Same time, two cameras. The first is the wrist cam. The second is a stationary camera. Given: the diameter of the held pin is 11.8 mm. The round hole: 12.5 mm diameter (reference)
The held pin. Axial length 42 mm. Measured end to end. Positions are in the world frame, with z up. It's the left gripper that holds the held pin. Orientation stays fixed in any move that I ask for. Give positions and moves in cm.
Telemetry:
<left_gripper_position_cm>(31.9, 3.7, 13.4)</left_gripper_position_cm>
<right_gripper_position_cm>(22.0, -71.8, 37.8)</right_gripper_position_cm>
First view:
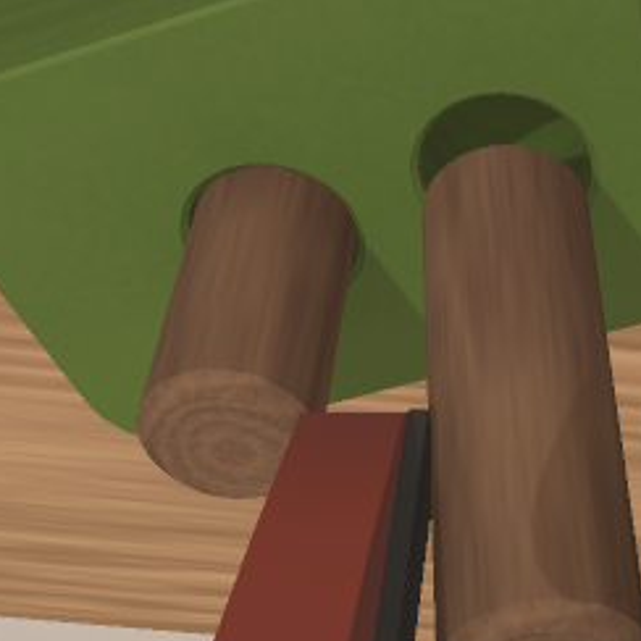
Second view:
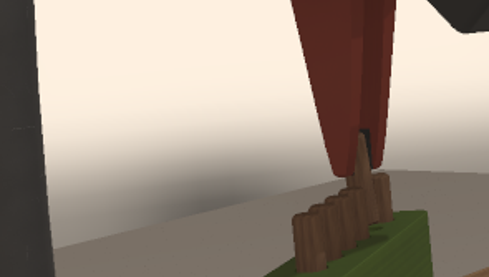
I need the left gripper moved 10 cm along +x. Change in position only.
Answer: (10.0, 0.0, 0.0)
